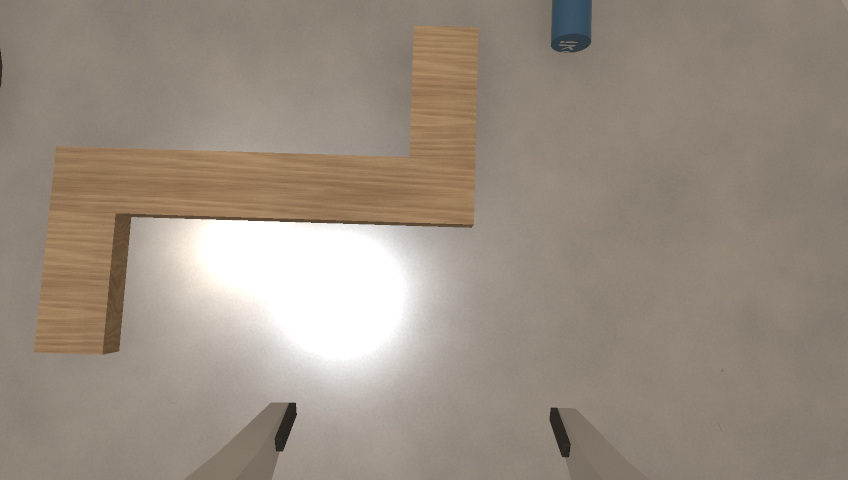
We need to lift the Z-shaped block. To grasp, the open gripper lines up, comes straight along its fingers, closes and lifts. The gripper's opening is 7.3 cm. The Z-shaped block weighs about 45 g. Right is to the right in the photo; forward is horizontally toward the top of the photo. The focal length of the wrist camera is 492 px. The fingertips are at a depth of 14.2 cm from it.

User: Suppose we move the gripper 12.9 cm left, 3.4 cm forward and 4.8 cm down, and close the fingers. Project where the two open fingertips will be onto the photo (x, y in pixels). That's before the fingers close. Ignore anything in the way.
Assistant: (2, 288) and (187, 292)

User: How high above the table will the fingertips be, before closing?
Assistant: 0.7 cm

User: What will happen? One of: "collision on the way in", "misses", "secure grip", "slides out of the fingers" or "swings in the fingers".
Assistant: secure grip

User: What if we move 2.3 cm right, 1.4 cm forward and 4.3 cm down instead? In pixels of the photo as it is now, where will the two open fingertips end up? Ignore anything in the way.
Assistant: (387, 341) and (579, 345)

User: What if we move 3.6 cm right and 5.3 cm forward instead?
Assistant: (421, 225) and (665, 230)

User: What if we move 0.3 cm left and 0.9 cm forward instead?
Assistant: (286, 377) and (537, 382)
